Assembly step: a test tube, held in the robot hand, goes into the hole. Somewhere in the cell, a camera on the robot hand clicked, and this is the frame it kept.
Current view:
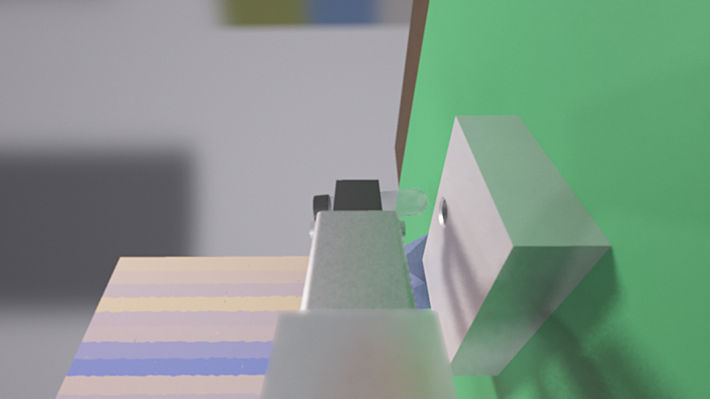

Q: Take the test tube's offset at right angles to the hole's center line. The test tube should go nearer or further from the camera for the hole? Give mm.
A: Further, 4.6 mm.

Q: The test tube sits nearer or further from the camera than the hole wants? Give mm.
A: Nearer, 4.6 mm.

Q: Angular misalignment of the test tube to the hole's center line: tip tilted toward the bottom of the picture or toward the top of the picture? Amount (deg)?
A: Up, 5°

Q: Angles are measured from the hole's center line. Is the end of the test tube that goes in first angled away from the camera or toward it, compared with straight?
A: toward

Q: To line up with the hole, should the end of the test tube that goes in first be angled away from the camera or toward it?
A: away

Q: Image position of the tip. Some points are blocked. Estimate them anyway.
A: (427, 200)

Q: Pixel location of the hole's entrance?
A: (442, 212)

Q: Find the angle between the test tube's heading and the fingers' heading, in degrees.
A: 90°

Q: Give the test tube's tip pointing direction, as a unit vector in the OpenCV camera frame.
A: [0.99, -0.09, -0.07]

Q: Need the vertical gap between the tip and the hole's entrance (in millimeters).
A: 7.8 mm

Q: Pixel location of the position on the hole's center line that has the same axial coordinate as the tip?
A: (425, 212)

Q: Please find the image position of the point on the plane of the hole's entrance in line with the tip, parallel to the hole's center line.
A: (445, 200)

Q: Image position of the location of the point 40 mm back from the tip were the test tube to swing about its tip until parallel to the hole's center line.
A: (333, 201)
